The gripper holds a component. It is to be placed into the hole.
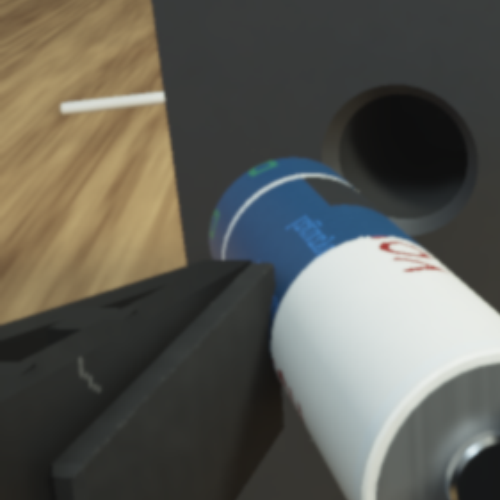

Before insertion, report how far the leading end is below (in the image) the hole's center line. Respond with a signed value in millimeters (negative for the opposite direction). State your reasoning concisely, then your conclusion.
Leading end at (284, 226), hole at (399, 161)
Gap along the axis ≈ 12.2 mm
Pushed straight in, it lands at (326, 185)
Its miss has a component of 24.9 px toward the bottom of the picture
Scale that way ≈ 8.6 px/mm
Offset = 24.9 / 8.6 = 2.9 mm
Answer: +2.9

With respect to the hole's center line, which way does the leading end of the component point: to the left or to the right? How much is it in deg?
Left, 34 deg

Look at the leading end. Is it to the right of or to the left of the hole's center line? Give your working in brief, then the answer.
Leading end at (284, 226), hole at (399, 161)
Gap along the axis ≈ 12.2 mm
Pushed straight in, it lands at (326, 185)
Its miss has a component of 74.6 px to the left
Scale that way ≈ 8.86 px/mm
Offset = 74.6 / 8.86 = 8.4 mm
Answer: Left

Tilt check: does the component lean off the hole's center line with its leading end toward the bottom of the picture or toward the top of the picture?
Down

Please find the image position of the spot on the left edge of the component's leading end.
(208, 239)

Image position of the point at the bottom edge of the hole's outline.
(402, 224)

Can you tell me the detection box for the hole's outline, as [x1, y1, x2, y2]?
[334, 97, 465, 223]

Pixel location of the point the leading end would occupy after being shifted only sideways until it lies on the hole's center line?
(366, 200)
